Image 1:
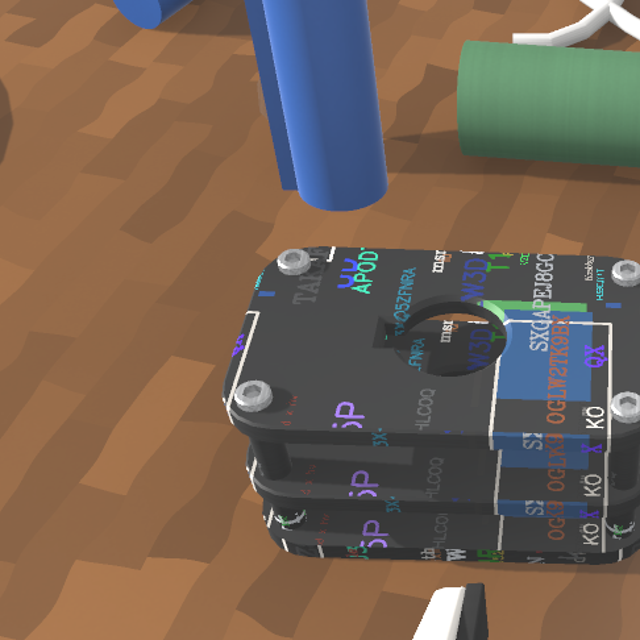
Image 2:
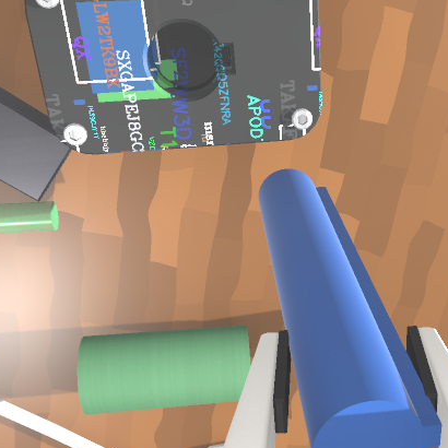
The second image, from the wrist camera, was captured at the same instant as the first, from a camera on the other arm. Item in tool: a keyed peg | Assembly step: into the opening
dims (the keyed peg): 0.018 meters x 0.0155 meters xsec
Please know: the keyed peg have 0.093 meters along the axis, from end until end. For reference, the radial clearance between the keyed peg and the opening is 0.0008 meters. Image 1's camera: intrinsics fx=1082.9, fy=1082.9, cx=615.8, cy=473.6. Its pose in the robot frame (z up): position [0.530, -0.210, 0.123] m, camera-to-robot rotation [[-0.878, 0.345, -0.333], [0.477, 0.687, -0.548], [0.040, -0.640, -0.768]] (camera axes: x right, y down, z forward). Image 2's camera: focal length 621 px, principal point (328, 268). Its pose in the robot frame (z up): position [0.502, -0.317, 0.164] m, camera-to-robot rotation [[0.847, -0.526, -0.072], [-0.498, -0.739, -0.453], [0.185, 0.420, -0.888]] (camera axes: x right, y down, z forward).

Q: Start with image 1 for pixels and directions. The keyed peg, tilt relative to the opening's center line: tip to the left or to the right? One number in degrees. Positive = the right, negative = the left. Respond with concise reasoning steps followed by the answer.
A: Tip at (343, 186)
30 mm back along its center line: (317, 19)
If it were straight, that would be at (313, 23)
The difference has a component of 4.3 px to the right
At about 6.58 px/mm, that's 4.3 / 6.58 = 0.7 mm
Its rear end leans asin(0.7 / 30) = 1° that way, so its tip points to the left
Answer: -1
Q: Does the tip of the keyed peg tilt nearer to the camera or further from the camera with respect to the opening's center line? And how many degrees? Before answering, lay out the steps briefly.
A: If it were straight, the keyed peg would be seen about 55° from end-on
It's seen about 58° from end-on
Its rear end leans 58 - 55 = 3° further from the camera, so its tip points nearer to the camera
Answer: 3° nearer
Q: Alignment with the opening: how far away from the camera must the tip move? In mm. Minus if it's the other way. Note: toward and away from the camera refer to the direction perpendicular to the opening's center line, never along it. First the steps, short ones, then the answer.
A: Tip at (343, 186), opening at (452, 333)
Gap along the axis ≈ 1.4 mm
Pushed straight in, it lands at (344, 193)
Its miss has a component of 151.1 px further from the camera
Scale that way ≈ 3.82 px/mm
Offset = 151.1 / 3.82 = 39.6 mm
Answer: -39.6
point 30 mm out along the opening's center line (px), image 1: (435, 170)
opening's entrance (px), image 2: (184, 61)
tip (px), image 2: (287, 196)
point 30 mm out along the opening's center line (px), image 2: (181, 80)
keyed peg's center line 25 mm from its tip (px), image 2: (300, 236)
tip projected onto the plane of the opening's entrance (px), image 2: (286, 195)
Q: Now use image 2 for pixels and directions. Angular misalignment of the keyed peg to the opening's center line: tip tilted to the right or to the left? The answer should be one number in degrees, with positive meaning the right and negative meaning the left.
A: 1
